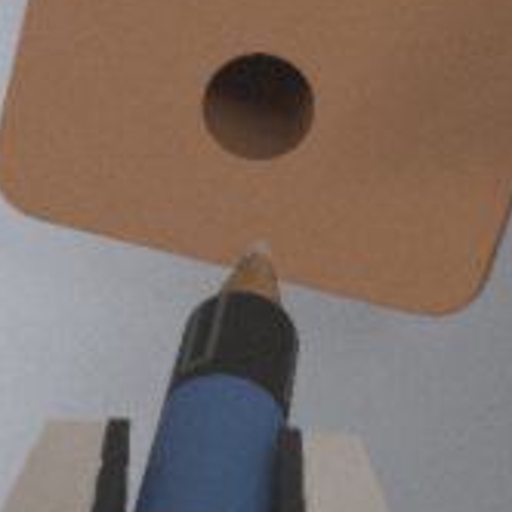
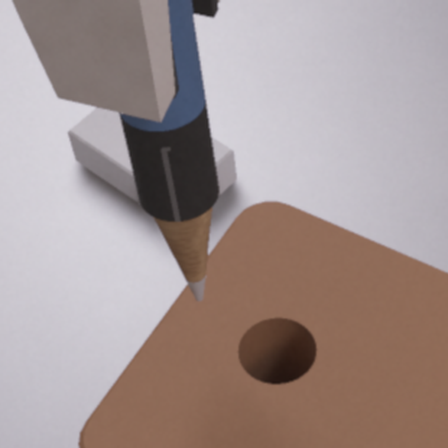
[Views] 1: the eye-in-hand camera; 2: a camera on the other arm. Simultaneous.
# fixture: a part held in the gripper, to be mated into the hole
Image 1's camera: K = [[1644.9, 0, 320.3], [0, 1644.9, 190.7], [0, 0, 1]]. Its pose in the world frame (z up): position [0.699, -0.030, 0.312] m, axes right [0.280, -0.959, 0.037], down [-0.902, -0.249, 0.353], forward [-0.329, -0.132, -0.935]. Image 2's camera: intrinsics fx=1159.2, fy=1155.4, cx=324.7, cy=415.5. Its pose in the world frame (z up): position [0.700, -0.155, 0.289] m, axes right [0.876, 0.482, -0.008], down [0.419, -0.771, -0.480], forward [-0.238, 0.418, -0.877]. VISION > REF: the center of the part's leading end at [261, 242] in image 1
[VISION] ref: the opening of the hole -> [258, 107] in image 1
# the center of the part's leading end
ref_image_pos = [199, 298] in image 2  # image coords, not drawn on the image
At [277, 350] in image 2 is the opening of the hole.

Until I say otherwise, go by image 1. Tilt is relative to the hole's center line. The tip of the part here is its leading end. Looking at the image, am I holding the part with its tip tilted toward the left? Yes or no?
No
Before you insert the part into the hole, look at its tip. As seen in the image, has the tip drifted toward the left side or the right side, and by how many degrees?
The right side, 5 degrees
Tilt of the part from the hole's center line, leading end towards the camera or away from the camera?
Towards
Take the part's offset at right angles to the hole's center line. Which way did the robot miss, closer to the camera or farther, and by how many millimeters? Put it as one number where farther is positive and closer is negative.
+15 mm
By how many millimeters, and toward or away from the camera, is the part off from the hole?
15 mm away from the camera.
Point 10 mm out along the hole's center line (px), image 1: [259, 129]
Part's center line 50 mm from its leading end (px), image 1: [221, 433]
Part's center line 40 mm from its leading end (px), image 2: [170, 145]
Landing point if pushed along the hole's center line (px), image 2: [206, 338]
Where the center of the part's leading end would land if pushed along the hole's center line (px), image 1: [261, 205]
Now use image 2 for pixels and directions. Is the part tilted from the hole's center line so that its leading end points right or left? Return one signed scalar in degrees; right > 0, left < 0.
1
